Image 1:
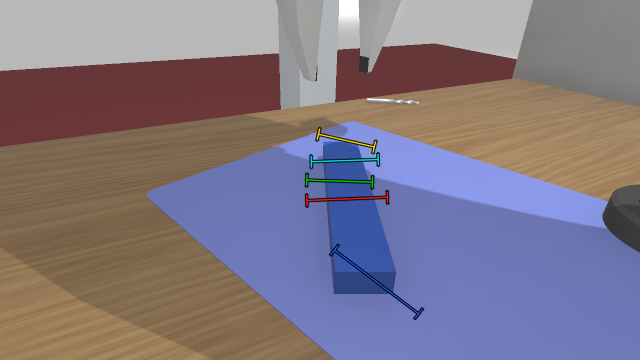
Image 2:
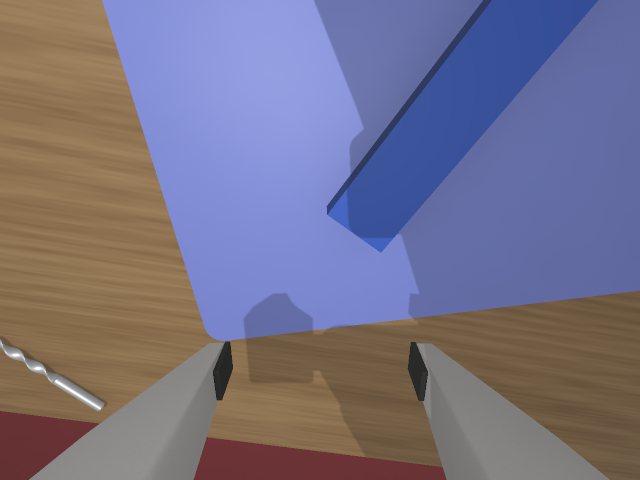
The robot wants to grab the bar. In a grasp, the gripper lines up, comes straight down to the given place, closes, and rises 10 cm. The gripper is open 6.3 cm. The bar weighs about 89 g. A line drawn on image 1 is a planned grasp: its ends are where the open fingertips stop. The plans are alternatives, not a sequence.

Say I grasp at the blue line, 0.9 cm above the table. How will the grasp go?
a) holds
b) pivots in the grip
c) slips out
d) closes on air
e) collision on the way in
e

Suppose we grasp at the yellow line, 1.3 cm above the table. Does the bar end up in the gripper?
No.
